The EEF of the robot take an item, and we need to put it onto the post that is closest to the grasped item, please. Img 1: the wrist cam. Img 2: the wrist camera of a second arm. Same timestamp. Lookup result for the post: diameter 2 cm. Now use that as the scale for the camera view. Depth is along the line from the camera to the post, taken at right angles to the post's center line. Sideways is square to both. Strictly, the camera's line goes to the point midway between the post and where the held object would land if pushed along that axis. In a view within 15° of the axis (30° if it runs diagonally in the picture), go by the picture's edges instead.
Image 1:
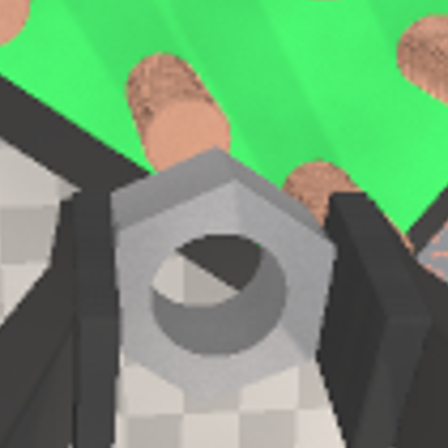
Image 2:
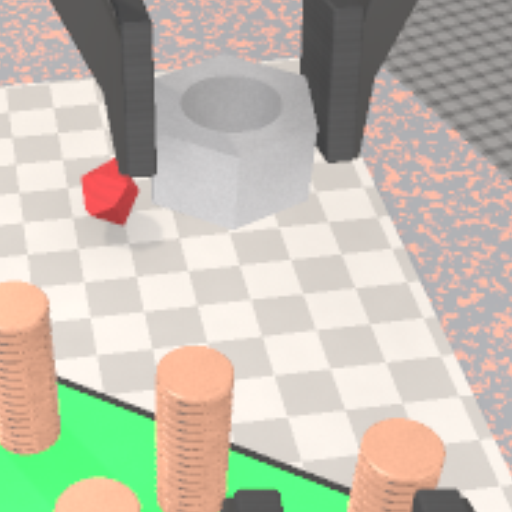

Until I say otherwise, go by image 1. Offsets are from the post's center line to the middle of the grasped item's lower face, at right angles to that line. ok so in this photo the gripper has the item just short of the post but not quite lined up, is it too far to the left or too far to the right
too far to the left
